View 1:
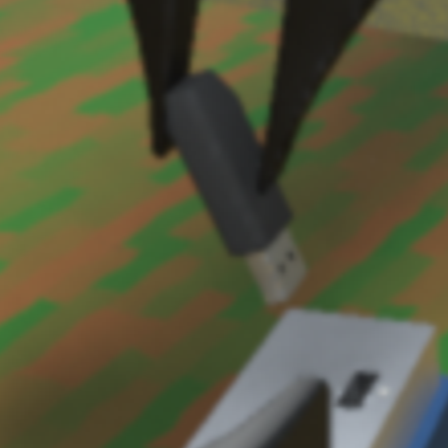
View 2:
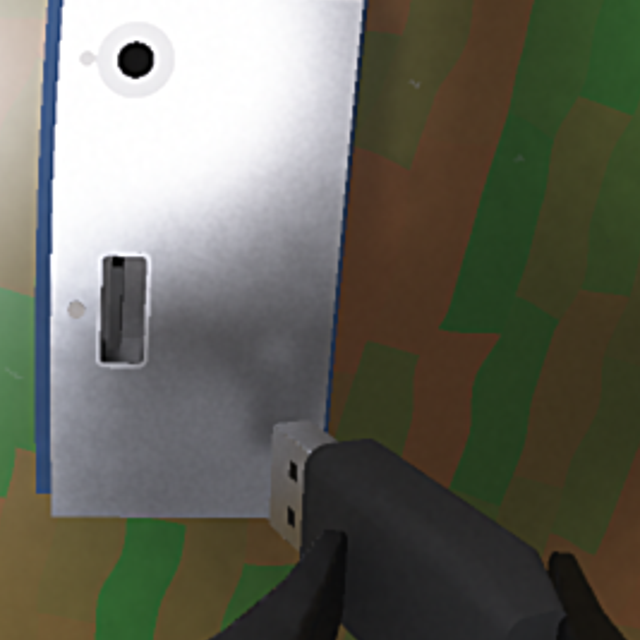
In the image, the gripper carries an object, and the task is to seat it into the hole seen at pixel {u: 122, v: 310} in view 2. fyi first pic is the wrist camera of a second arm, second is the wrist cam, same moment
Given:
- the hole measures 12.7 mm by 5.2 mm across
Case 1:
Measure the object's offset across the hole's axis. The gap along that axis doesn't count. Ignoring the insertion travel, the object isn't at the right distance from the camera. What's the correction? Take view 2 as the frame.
Bring it closer to the camera.

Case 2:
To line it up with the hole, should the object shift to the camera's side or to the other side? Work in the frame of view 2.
the camera's side

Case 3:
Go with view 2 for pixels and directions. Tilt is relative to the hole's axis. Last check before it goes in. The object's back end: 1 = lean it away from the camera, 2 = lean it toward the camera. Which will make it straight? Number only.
2

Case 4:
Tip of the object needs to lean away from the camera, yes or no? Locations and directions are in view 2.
Yes

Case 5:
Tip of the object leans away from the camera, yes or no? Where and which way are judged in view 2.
No

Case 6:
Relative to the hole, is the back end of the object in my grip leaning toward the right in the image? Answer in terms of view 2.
Yes

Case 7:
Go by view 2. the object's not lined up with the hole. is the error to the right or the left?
to the right

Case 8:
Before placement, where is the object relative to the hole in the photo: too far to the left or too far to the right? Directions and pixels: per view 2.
It's too far to the right.

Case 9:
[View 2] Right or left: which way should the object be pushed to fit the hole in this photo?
It should be pushed to the left.
